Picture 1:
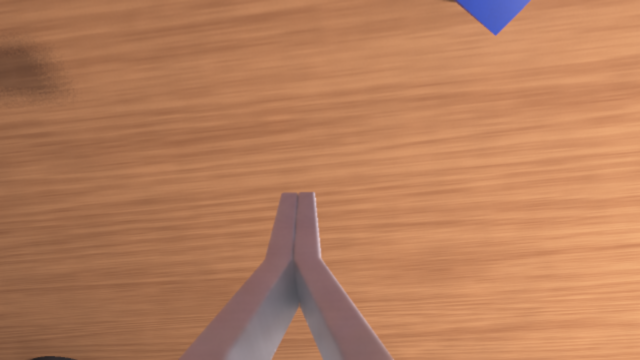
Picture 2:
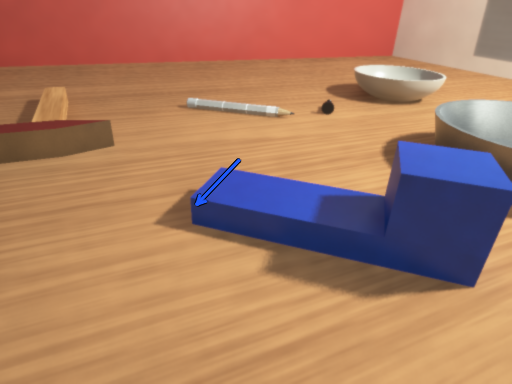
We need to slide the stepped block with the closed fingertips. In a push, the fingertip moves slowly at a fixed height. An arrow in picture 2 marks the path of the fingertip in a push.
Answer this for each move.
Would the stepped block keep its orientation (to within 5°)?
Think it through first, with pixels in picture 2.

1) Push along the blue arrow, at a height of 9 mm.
Center of mass: [363, 209]
Path: [238, 160] to [197, 204]
Looking along the push, its line passes 88 mm right of the center of mass.
Pushing on the right turns it counterclockwise.
Answer: No.
